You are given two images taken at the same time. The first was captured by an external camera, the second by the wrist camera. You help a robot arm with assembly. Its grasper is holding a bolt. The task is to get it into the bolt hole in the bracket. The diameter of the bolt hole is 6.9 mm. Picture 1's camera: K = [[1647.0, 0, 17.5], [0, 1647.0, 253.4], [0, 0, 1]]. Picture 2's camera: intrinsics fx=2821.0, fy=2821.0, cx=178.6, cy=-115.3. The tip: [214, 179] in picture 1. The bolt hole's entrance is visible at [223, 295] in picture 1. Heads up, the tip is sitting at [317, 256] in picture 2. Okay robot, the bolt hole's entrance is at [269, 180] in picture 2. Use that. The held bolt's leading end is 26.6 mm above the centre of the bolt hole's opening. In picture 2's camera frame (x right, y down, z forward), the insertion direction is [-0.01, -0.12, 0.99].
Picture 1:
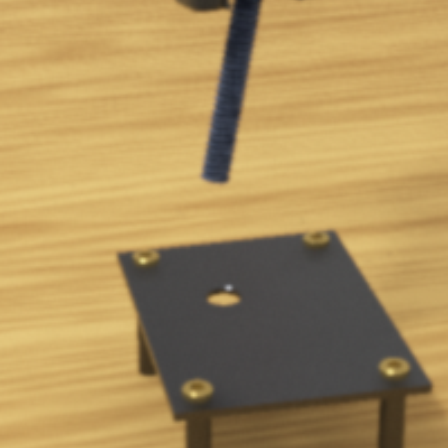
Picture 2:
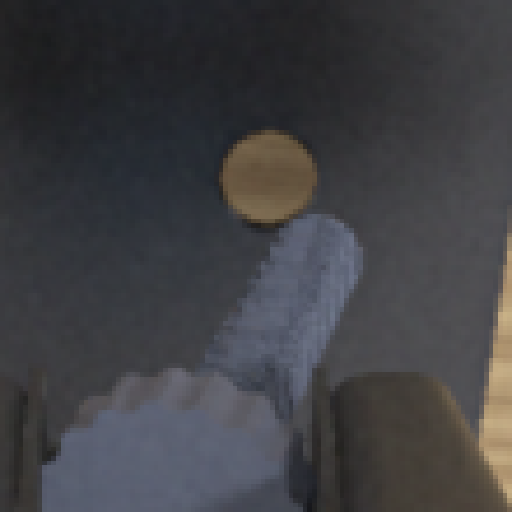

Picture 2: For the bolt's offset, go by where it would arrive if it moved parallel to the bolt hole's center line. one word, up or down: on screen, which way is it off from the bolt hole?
up
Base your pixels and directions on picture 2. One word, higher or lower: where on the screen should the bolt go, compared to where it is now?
lower
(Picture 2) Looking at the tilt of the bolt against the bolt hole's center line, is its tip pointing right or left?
Right
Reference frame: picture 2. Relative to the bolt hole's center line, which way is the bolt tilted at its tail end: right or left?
Left
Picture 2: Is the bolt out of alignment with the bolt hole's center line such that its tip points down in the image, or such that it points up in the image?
Up
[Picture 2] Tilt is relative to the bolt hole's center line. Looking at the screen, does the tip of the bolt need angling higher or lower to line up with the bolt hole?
Lower
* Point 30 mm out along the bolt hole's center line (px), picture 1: [222, 160]
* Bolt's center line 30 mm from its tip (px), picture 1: [242, 29]
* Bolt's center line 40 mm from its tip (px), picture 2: [182, 509]
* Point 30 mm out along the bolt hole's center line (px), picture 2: [286, 286]
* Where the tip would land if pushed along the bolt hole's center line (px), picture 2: [297, 165]
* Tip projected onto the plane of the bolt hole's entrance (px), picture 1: [215, 299]
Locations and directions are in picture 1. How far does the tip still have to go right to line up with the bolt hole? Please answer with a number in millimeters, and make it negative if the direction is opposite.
1.6
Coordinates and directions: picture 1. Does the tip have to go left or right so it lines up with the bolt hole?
Right
